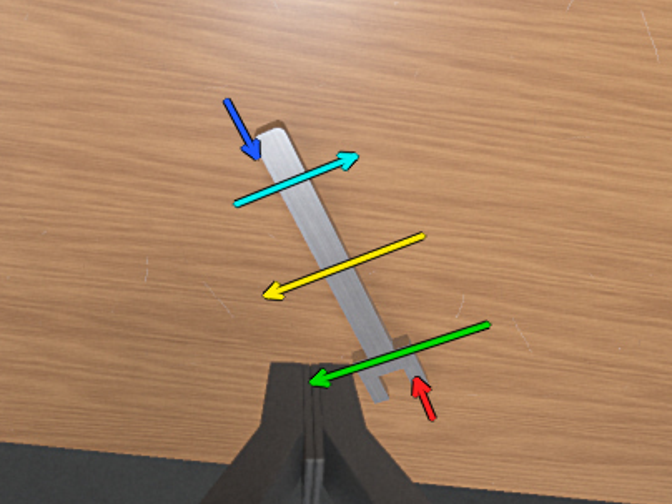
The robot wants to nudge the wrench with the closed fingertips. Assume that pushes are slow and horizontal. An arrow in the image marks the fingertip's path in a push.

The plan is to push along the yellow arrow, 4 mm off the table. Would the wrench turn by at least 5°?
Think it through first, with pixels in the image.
The push goes from [422, 235] to [266, 295].
In the image, it goes mostly left.
The center of mass is at [348, 286].
The push's line passes above the center of mass.
Pushing left, above the center of mass, turns it counterclockwise.
Answer: Yes.
